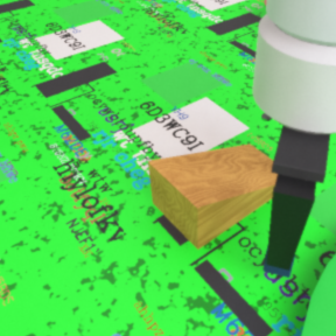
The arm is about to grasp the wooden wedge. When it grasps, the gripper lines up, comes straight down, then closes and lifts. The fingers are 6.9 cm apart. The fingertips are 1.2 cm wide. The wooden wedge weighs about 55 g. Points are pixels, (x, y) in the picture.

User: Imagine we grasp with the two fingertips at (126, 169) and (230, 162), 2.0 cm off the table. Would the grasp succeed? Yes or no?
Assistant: No
